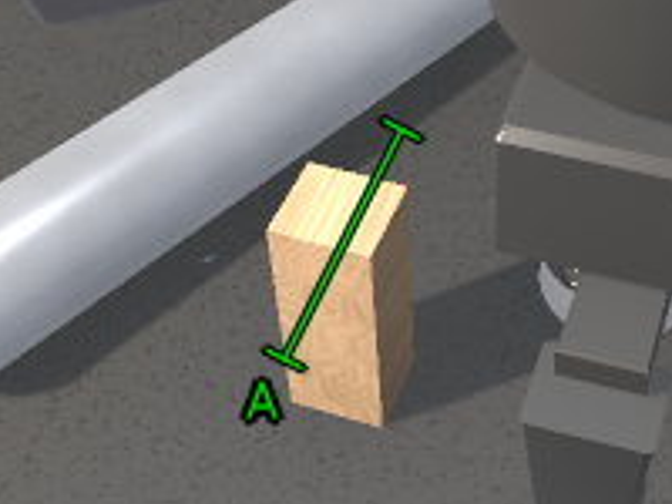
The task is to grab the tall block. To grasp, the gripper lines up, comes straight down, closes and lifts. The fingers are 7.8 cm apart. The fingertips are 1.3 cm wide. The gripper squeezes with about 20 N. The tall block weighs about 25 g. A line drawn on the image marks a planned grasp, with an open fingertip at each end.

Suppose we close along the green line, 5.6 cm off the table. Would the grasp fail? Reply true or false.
false
